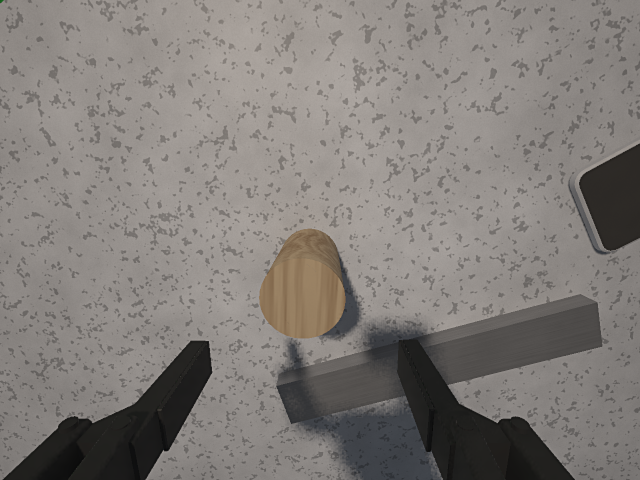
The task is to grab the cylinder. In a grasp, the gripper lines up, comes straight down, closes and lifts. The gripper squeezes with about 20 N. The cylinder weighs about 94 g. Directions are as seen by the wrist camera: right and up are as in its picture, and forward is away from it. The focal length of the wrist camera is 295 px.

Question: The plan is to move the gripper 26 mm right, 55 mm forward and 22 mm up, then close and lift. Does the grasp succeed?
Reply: No
